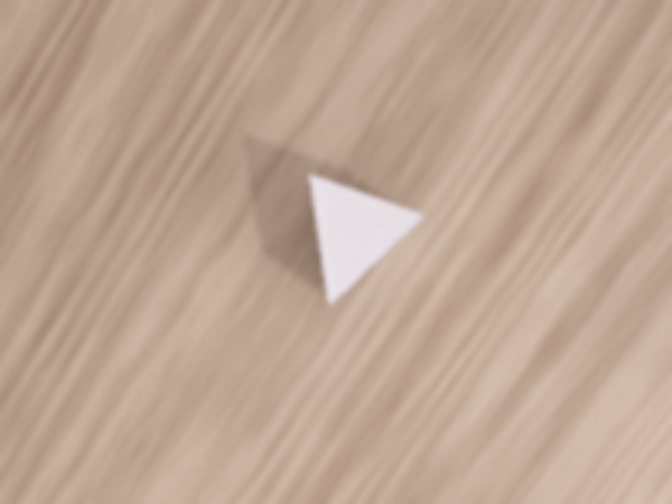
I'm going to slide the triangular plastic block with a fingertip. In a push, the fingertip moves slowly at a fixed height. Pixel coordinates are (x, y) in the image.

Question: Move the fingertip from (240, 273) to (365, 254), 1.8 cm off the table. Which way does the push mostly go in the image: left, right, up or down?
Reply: right

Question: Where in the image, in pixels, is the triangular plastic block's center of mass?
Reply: (352, 233)

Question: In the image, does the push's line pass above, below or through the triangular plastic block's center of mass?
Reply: Below it

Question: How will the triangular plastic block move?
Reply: It slides, and turns counterclockwise by about 45° (seen from above).
